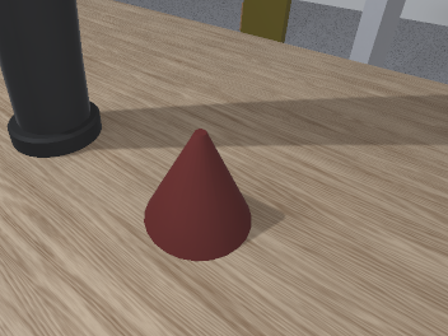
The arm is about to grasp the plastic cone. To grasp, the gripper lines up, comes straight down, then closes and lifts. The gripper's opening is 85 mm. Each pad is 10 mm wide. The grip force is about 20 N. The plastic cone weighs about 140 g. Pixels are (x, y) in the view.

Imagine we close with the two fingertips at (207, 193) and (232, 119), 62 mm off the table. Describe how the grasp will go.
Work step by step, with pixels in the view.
Way in: clear.
The fingers overlap it by 5 mm from their tips.
They meet a corner or a slope.
That's too steep for friction to hold.
Answer: It slips out as the fingers close.
